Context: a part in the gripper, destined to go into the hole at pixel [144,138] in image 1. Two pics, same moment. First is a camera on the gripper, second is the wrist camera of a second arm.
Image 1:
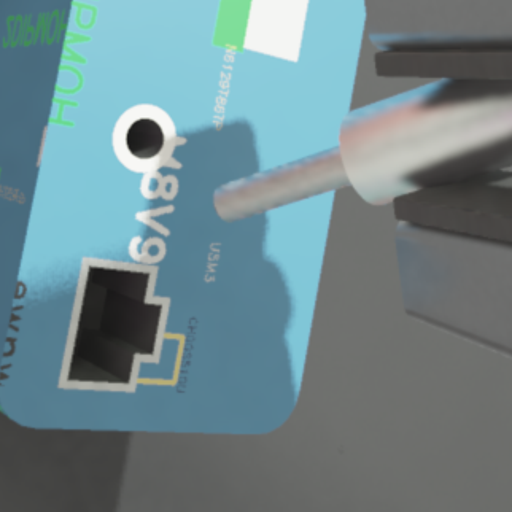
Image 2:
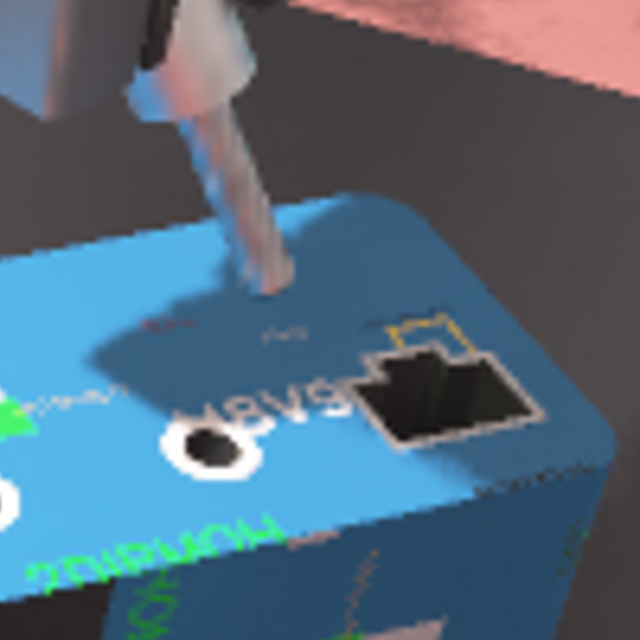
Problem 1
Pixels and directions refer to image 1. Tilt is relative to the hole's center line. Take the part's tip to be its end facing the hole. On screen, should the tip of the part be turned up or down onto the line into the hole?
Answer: up

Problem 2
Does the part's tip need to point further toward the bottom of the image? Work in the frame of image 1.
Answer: No

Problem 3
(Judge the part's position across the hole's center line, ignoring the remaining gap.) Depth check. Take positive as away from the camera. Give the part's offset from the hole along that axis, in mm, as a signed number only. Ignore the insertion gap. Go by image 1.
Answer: +4.7

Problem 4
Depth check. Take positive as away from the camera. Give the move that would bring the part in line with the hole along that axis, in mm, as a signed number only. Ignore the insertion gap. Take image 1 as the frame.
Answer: -4.7

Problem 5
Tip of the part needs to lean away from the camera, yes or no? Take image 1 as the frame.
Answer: Yes

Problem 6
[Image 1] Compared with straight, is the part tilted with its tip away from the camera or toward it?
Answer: It's tilted with its tip toward the camera.
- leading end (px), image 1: [221, 205]
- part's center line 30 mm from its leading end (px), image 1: [477, 121]
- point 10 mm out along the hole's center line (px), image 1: [187, 143]
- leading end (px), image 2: [272, 286]
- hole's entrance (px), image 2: [211, 449]
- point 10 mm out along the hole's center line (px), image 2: [236, 345]
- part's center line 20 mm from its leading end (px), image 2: [183, 62]
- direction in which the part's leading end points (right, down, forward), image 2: [0.42, 0.76, 0.49]
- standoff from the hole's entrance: 10.7 mm
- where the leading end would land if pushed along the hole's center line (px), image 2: [244, 396]
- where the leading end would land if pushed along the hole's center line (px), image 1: [175, 196]

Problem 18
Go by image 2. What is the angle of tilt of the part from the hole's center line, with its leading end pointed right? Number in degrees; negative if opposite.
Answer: 30

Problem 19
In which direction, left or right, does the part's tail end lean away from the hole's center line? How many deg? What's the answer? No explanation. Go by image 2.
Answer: left, 30 deg
